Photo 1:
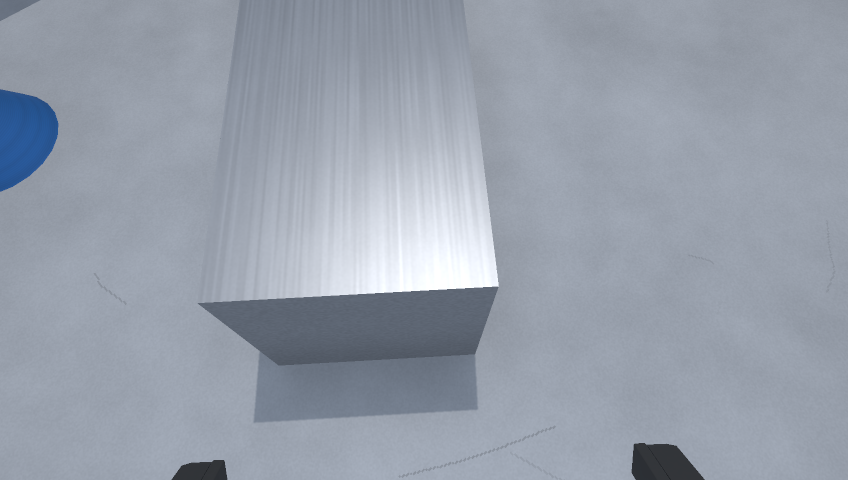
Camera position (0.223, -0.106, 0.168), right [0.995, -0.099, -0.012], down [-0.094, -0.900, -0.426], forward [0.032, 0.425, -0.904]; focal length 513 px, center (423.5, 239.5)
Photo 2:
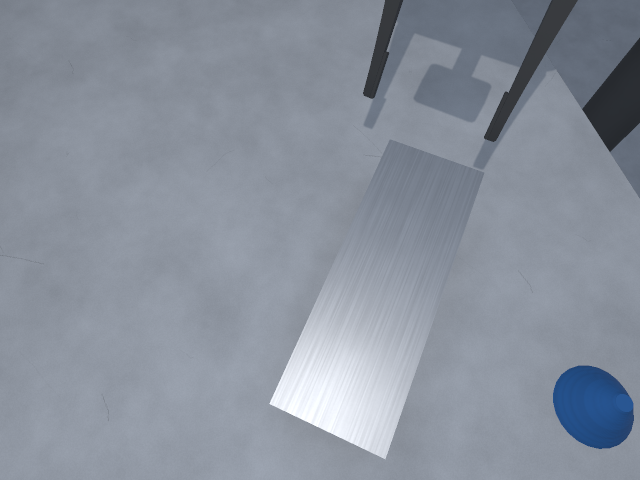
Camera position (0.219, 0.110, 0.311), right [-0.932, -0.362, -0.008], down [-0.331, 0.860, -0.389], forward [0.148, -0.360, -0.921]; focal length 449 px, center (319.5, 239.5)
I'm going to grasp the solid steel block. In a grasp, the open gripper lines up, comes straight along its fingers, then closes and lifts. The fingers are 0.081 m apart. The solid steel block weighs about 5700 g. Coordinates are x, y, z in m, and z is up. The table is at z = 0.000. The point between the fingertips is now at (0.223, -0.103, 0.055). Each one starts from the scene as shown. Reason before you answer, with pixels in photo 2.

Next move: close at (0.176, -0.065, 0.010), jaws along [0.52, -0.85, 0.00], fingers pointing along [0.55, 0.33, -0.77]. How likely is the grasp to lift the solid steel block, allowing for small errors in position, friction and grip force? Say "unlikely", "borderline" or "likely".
Open fingertips: (446, 168) and (478, 264)
Their height above the table: 0.010 m
Way in: clear.
The fingers overlap it by 0.003 m from their tips.
They meet a corner or a slope.
That's too steep for friction to hold.
Answer: unlikely

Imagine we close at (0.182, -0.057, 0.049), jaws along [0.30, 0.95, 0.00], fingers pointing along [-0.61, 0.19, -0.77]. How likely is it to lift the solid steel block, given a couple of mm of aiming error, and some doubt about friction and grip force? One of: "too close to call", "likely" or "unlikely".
Open fingertips: (432, 239) and (497, 154)
Their height above the table: 0.049 m
Way in: a finger hits the solid steel block at (414, 214).
Answer: unlikely

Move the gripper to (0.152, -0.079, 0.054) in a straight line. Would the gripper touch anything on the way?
Path of the gripper's tip: (427, 117) to (522, 177)
Height above the table: 0.055 m to 0.054 m
Nothing is in the way.
Answer: No

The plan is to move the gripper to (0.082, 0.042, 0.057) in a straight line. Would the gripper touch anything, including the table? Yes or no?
Path of the gripper's tip: (427, 117) to (610, 401)
Height above the table: 0.055 m to 0.057 m
After 0.048 m, a finger hits the solid steel block at (403, 150).
Answer: Yes
